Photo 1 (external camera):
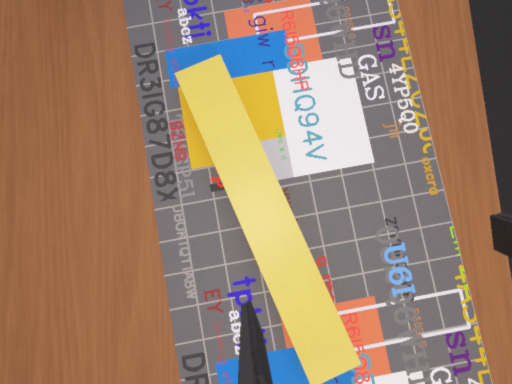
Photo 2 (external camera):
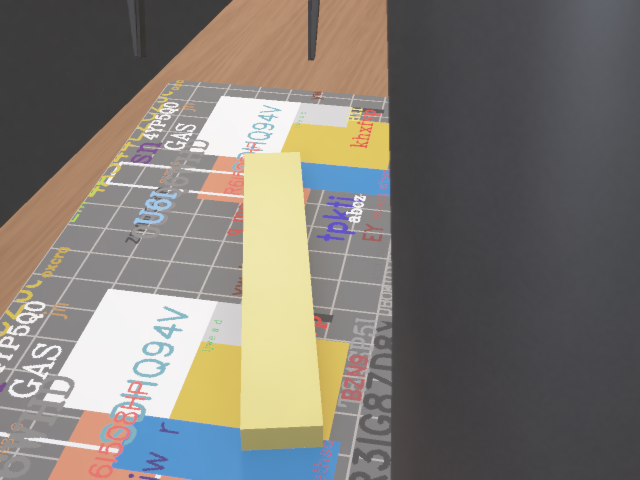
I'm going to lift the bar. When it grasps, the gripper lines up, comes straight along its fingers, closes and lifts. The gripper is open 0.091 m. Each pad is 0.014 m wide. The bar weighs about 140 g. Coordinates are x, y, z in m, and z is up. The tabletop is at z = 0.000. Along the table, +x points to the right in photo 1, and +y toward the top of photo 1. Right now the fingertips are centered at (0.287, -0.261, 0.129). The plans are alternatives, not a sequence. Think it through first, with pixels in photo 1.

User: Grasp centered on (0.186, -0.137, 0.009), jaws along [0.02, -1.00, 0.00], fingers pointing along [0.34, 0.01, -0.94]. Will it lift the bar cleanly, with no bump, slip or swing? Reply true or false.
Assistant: Open fingertips: (184, 38) and (184, 146)
Their height above the table: 0.009 m
Way in: clear.
The fingers overlap it by 0.008 m from their tips.
They meet a corner or a slope.
That's too steep for friction to hold.
Answer: false

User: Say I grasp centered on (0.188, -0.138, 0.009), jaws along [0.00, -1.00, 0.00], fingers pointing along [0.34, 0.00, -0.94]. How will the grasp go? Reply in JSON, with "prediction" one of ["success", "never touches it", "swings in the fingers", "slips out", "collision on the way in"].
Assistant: Open fingertips: (185, 147) and (188, 39)
Their height above the table: 0.009 m
Way in: clear.
The fingers overlap it by 0.009 m from their tips.
They meet a corner or a slope.
That's too steep for friction to hold.
Answer: {"prediction": "slips out"}

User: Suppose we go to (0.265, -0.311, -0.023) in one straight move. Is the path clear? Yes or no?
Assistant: Path of the gripper's tip: (375, 273) to (280, 301)
Height above the table: 0.129 m to -0.023 m
After 0.136 m, a finger hits the table at (344, 287).
Answer: No

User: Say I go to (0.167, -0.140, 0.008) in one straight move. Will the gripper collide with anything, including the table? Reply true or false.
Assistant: Path of the gripper's tip: (375, 273) to (160, 95)
Height above the table: 0.129 m to 0.008 m
After 0.193 m, a finger hits the bar at (227, 92).
Answer: true

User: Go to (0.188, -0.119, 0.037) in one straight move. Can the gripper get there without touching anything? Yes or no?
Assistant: Path of the gripper's tip: (375, 273) to (179, 49)
Height above the table: 0.129 m to 0.037 m
Nothing is in the way.
Answer: Yes

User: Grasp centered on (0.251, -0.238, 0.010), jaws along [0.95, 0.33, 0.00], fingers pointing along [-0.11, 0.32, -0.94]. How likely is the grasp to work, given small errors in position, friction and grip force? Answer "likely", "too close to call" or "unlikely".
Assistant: Open fingertips: (209, 234) and (320, 196)
Their height above the table: 0.010 m
Way in: clear.
The fingers overlap it by 0.008 m from their tips.
Width at the pads: 0.040 m
Once gripped, the pads press on it about 5° from head-on.
Weight: about 140 g
Center of mass: (263, 212)
The pads can hold that.
Answer: likely
